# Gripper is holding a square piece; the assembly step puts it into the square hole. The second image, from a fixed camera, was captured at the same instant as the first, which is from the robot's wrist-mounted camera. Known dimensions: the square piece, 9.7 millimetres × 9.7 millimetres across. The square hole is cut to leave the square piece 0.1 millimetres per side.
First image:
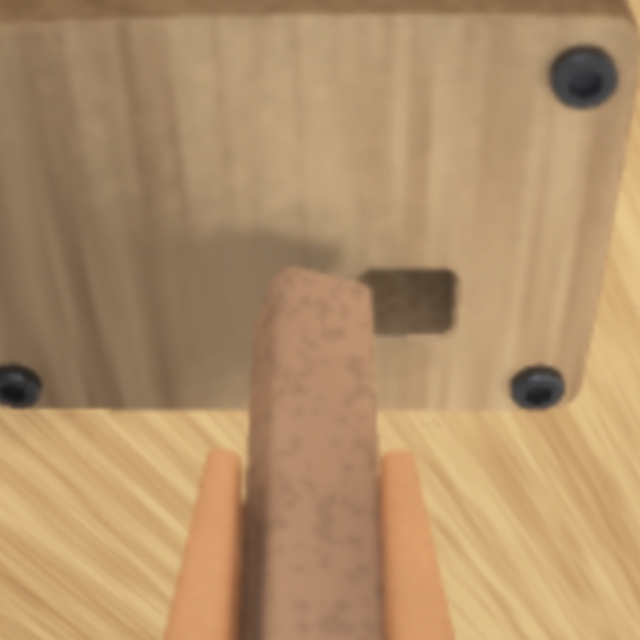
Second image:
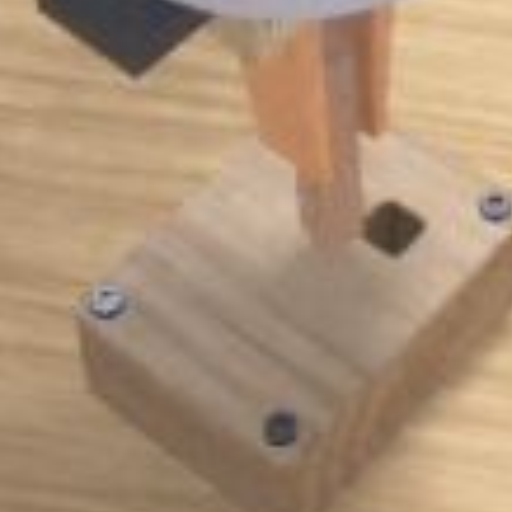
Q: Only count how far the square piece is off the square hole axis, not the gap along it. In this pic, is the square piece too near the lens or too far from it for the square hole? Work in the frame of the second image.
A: Too near

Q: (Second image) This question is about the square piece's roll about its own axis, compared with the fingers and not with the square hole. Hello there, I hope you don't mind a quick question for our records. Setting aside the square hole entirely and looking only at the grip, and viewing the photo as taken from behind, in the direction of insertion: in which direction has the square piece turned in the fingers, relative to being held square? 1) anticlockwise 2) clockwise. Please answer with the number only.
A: 2

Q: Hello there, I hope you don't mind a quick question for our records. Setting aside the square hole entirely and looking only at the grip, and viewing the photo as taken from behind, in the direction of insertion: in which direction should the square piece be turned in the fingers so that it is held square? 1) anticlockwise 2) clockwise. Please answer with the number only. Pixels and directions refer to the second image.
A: 1

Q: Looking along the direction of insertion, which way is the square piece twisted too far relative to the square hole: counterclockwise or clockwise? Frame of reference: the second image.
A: clockwise

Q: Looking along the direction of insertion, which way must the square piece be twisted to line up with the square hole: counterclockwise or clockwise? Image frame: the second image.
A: counterclockwise

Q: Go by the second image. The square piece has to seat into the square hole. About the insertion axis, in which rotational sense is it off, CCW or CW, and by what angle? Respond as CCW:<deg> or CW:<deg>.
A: CW:20

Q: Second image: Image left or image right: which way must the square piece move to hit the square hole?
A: Image right
